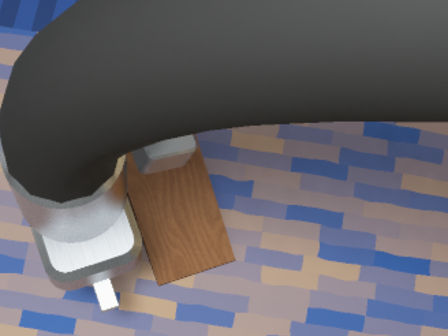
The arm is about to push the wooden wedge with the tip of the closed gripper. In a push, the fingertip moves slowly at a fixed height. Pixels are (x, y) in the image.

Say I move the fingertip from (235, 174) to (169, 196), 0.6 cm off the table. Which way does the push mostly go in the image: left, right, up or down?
left

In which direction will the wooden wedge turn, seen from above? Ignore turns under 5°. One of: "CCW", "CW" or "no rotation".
no rotation
